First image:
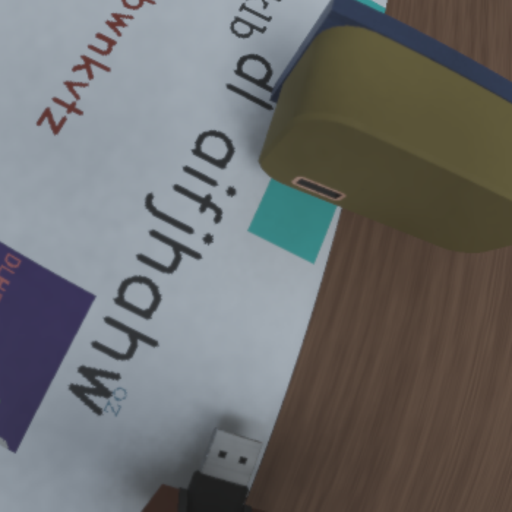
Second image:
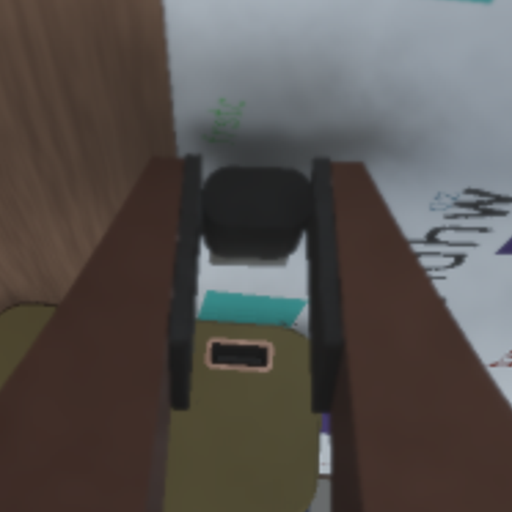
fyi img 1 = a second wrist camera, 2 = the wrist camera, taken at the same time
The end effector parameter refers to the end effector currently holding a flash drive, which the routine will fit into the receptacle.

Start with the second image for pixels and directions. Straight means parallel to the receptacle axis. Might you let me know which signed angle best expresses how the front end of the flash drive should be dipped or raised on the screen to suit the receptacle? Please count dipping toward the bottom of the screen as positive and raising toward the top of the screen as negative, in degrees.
+6°
